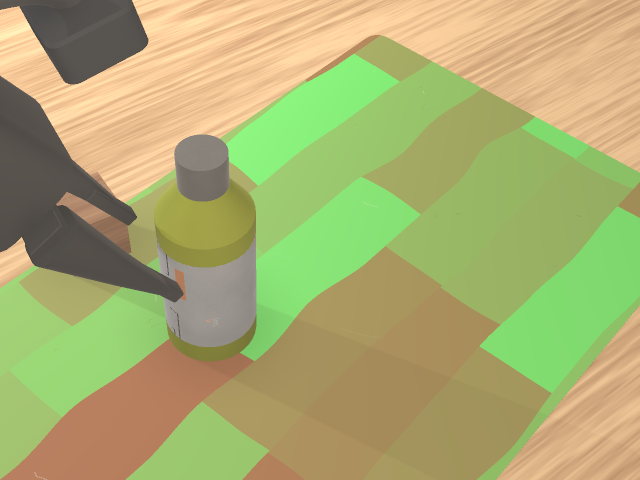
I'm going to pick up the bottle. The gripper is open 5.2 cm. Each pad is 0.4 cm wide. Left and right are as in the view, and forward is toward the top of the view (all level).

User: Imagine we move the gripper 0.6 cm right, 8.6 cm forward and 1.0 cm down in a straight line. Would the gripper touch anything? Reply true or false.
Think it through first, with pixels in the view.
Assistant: Path of the gripper's tip: (152, 253) to (180, 158)
Height above the table: 9.3 cm to 8.3 cm
After 1.9 cm, a finger hits the bottle at (182, 257).
Answer: true
